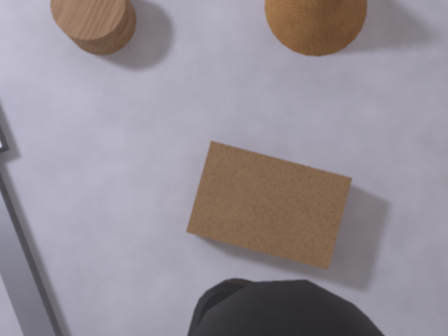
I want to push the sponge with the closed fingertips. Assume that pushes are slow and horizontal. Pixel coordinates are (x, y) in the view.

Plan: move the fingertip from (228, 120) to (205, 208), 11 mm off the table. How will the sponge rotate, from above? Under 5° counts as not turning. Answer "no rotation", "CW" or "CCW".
CCW
